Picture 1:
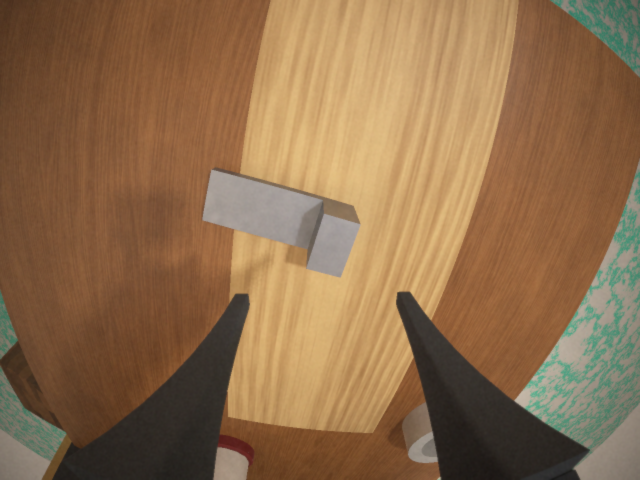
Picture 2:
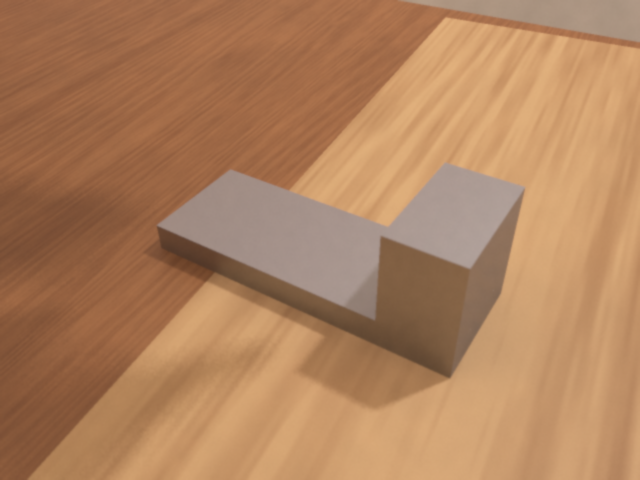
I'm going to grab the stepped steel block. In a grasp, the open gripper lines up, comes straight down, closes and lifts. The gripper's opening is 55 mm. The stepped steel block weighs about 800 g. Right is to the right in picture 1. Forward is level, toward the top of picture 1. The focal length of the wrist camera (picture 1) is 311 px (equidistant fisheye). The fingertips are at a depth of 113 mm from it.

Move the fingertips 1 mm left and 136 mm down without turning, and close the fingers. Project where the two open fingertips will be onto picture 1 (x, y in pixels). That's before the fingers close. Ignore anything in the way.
(282, 199) and (354, 199)

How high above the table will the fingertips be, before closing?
19 mm

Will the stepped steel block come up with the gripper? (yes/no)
no

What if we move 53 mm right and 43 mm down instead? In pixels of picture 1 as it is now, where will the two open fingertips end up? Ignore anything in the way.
(372, 250) and (471, 248)

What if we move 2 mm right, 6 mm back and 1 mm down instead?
(256, 311) and (398, 309)
